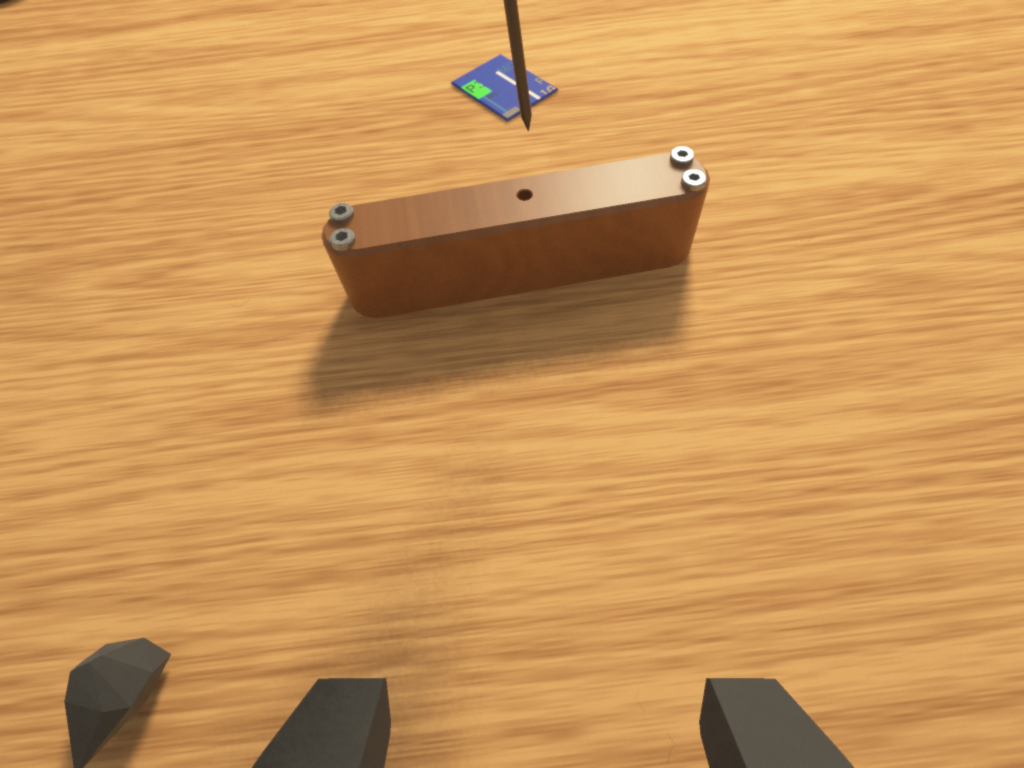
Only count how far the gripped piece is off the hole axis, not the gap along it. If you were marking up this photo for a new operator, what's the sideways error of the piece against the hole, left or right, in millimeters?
Right, 1.4 mm

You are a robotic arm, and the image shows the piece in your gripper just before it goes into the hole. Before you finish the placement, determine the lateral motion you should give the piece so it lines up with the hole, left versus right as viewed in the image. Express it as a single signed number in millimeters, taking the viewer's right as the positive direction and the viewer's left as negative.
-1.4 mm

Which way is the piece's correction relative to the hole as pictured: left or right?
Left

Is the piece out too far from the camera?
No

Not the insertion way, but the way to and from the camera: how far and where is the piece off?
3.3 mm too close to the camera

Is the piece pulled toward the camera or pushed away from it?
pulled

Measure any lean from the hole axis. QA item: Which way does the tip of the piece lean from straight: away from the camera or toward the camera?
The tip leans 3.0° toward the camera.

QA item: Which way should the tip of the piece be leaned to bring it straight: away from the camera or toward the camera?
The tip should be leaned 3.0° away from the camera.

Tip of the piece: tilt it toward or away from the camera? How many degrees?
Away, 3.0°

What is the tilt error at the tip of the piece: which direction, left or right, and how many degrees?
Right, 5.3°
